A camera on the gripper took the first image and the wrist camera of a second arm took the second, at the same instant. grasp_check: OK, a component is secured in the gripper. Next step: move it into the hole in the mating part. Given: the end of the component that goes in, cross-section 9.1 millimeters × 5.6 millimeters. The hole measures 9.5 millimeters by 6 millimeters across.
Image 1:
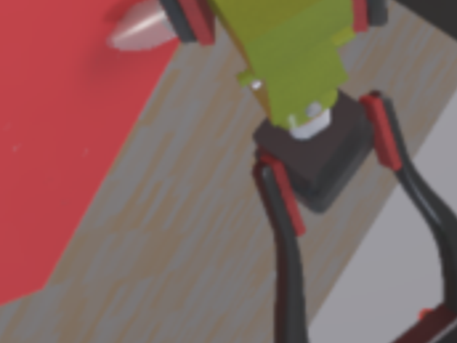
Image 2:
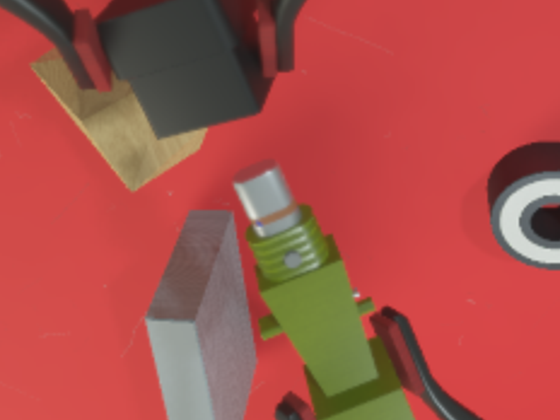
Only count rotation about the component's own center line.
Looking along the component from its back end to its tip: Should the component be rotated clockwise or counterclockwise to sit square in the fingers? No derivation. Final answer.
clockwise

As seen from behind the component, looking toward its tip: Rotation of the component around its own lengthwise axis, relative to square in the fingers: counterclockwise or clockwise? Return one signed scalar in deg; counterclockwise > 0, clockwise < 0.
29

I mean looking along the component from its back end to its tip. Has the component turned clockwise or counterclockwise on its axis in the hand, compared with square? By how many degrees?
counterclockwise, 29 deg
